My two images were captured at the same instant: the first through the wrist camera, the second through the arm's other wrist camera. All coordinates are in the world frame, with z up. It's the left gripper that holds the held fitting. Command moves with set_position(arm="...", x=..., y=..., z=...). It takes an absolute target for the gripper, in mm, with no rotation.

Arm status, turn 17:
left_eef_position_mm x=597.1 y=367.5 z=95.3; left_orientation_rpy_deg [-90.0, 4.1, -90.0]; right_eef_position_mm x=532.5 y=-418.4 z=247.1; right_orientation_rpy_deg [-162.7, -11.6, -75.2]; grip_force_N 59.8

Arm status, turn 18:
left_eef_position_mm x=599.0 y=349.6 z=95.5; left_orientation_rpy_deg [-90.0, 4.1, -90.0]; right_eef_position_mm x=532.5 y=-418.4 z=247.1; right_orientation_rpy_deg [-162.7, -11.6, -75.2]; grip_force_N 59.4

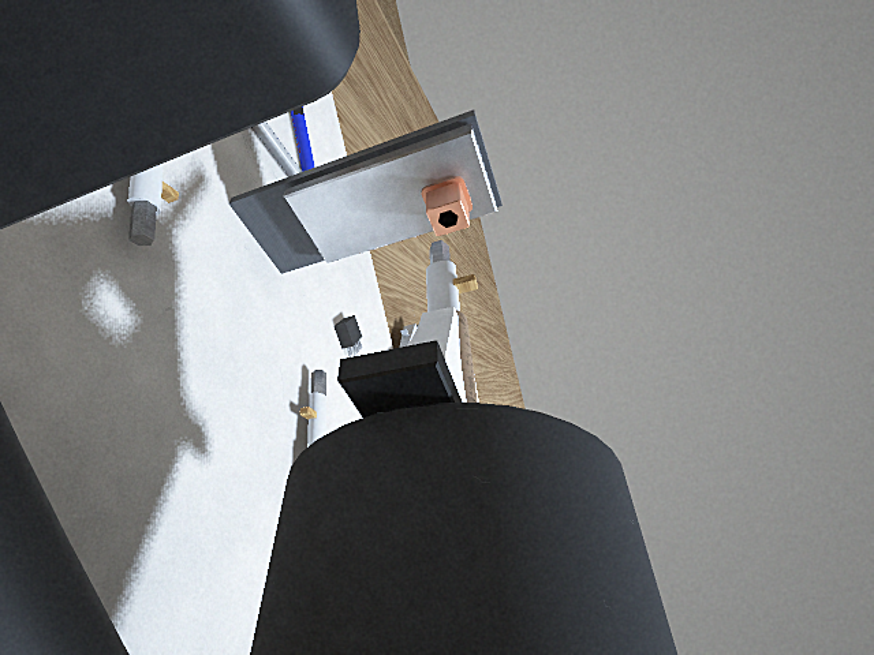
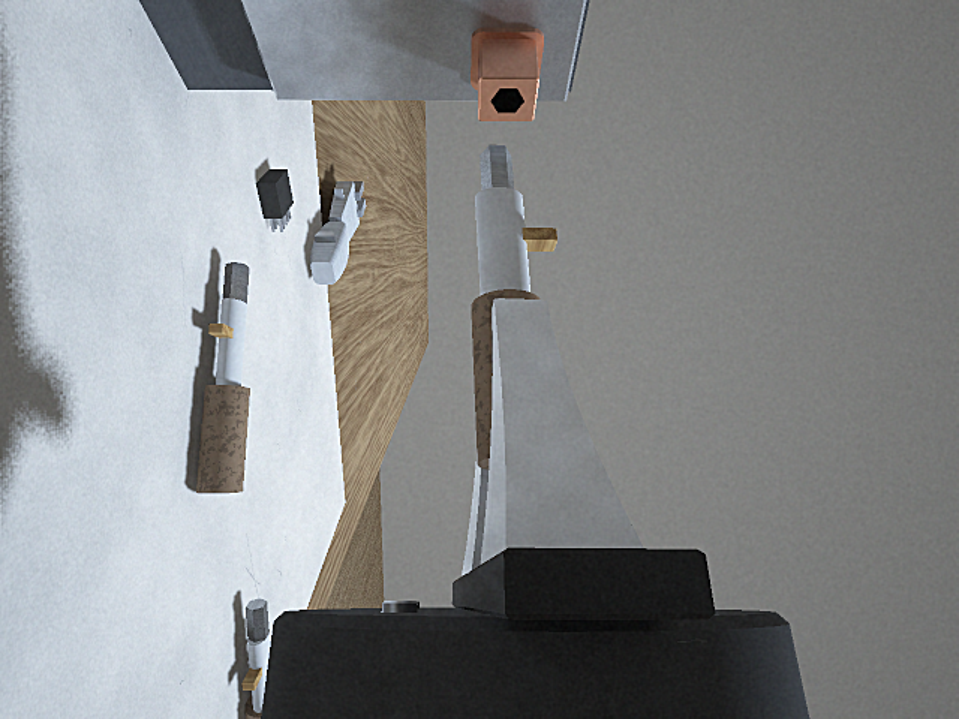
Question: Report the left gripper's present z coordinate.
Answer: 95.5 mm
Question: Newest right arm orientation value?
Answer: [-162.7, -11.6, -75.2]
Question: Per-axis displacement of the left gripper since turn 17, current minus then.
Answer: x=1.9 y=-17.9 z=0.2
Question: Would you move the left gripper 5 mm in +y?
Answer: set_position(arm="left", x=599.0, y=354.6, z=95.5)
